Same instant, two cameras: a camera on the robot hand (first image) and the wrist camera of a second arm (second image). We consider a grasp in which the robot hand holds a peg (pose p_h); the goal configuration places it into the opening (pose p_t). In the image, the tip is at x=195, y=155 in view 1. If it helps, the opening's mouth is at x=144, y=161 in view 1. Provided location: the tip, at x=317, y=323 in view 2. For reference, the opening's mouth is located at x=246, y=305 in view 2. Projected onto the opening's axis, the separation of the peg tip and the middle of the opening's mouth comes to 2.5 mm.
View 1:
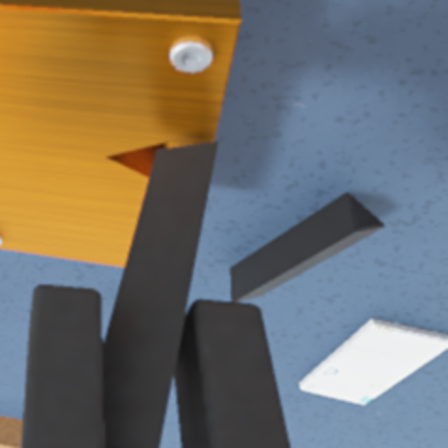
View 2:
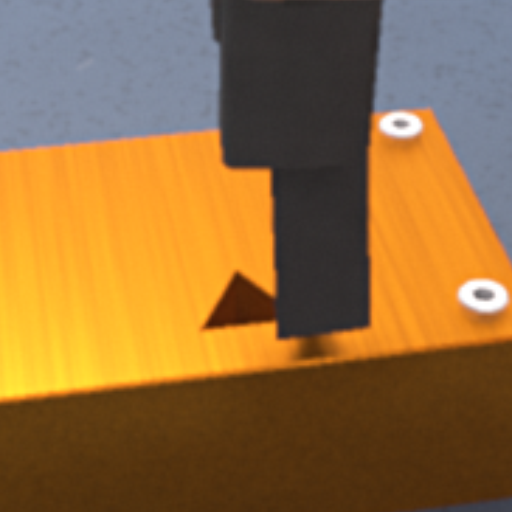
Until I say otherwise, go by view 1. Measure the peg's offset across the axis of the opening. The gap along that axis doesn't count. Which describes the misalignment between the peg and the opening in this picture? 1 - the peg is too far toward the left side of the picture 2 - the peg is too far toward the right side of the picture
2
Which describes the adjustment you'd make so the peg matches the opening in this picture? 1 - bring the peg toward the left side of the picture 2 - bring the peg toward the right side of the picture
1
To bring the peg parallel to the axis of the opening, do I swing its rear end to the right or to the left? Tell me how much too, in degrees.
Right, 9°
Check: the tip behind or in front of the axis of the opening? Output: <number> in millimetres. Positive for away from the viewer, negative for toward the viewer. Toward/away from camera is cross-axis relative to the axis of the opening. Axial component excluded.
-6
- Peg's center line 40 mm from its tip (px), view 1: x=133, y=436
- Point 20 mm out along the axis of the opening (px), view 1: x=136, y=274
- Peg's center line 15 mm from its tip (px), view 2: x=314, y=191
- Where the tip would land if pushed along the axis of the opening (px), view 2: x=317, y=342
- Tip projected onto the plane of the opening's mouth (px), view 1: x=195, y=142
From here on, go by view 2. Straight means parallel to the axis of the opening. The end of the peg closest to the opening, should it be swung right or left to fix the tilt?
It should be swung left.
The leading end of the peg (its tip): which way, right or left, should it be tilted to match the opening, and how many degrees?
Left, 2°
